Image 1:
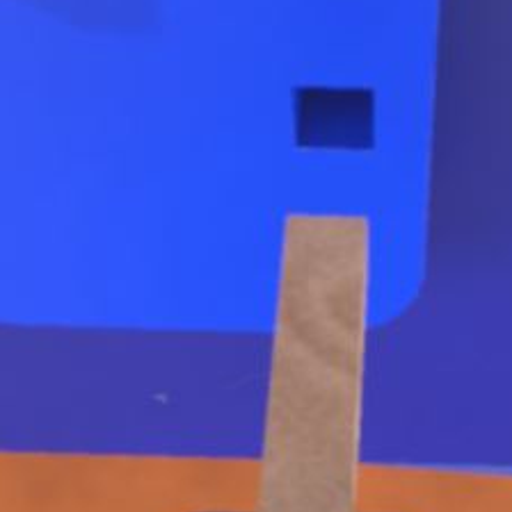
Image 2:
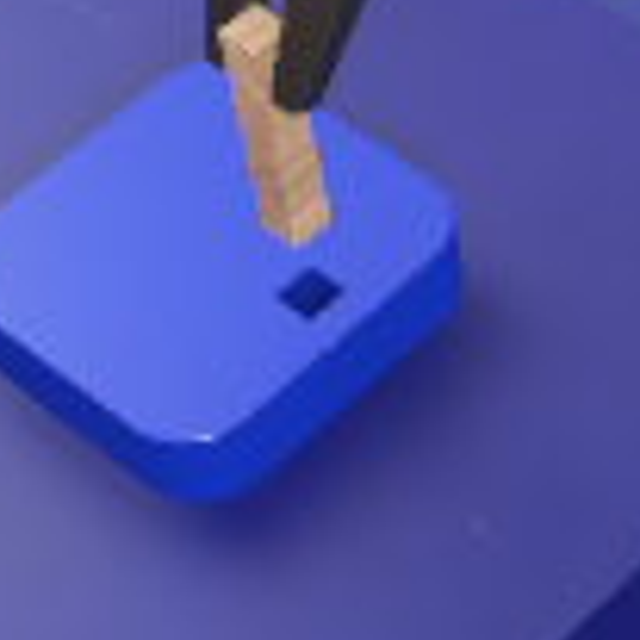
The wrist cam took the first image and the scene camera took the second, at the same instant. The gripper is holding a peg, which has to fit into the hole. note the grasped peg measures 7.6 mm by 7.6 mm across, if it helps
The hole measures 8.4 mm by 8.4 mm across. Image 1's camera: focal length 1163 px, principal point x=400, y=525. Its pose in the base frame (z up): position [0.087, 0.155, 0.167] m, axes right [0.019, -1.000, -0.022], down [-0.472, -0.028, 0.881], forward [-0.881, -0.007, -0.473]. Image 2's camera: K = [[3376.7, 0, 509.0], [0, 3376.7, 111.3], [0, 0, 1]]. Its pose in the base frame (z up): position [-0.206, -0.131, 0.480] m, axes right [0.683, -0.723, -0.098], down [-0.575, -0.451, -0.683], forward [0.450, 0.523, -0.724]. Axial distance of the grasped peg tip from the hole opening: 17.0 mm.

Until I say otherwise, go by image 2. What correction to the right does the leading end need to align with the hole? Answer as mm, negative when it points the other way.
-0.2
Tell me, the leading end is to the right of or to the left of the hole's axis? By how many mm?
Right, 0.2 mm
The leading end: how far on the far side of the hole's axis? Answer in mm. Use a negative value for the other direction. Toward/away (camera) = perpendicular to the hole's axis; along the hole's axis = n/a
-0.3
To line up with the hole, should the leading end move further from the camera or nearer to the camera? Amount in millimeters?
Further, 0.3 mm
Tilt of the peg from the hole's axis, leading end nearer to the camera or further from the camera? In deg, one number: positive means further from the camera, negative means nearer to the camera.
0
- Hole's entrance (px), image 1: x=333, y=120
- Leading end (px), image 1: x=328, y=243
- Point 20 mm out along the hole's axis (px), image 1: x=323, y=267
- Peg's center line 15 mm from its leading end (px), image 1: x=318, y=367
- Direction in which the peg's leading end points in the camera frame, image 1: [0.03, -0.88, 0.48]
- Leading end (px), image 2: x=296, y=223
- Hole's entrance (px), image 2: x=310, y=292
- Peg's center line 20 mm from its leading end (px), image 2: x=277, y=136
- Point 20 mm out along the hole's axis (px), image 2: x=292, y=210
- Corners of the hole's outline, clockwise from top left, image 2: x=273, y=296, x=310, y=265, x=346, y=289, x=309, y=321
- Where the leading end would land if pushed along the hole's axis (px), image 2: x=311, y=293
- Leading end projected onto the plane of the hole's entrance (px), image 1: x=336, y=120
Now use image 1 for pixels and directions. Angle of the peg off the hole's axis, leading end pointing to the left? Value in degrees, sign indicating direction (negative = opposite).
0
